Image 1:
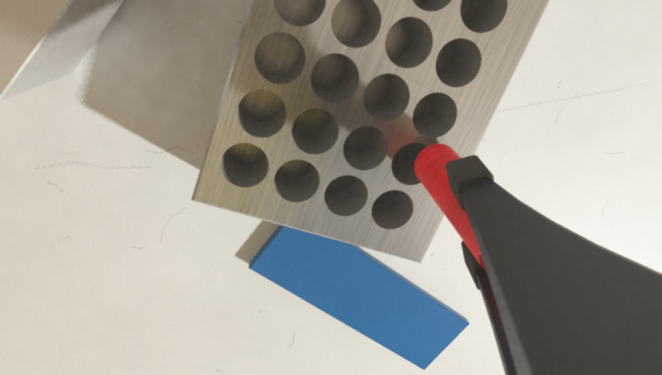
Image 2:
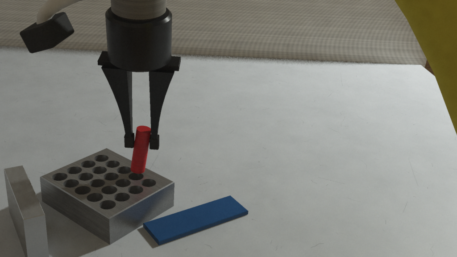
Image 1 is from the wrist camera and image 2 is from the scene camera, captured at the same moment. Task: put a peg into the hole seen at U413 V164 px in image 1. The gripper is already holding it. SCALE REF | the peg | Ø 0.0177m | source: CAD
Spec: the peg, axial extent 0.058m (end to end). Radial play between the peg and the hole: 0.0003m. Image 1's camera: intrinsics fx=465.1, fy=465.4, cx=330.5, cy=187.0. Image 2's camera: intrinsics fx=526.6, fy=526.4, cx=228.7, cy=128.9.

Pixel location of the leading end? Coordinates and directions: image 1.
(435, 163)
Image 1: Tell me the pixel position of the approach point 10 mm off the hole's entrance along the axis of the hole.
(420, 172)
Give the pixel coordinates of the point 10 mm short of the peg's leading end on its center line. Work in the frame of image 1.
(445, 175)
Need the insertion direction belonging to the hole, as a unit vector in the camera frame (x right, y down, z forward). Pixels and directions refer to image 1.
[-0.14, -0.37, 0.92]
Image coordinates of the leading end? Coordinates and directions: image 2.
(137, 169)
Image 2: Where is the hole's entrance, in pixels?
(136, 176)
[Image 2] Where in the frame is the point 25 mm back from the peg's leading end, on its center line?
(140, 152)
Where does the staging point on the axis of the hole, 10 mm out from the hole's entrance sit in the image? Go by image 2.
(136, 169)
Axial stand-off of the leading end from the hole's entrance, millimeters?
4.9 mm
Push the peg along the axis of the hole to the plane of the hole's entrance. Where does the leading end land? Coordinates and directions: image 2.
(137, 173)
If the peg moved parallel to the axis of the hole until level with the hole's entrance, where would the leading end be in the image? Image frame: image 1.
(431, 160)
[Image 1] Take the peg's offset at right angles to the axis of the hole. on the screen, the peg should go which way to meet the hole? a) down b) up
a
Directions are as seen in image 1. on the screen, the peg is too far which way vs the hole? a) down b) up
b
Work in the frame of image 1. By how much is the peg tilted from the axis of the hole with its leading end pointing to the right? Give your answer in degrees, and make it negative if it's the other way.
-2
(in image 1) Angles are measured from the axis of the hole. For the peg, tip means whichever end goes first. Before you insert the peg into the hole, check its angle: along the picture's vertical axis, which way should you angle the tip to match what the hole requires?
Down
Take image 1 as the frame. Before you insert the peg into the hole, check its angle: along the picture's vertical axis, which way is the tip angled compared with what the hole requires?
Up
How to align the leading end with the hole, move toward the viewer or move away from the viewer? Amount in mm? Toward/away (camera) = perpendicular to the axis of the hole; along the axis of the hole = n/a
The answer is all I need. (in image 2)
toward, 7.5 mm
